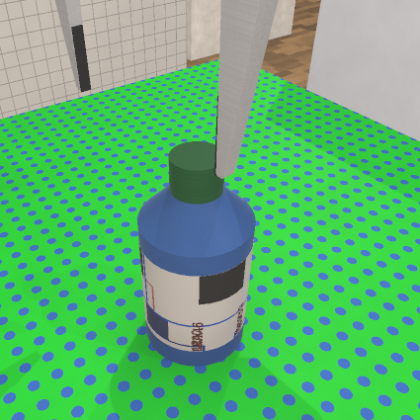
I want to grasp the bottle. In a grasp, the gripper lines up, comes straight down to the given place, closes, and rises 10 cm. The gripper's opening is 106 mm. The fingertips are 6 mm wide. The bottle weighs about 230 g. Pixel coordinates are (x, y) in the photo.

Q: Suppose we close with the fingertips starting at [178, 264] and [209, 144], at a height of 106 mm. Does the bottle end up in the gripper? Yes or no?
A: Yes
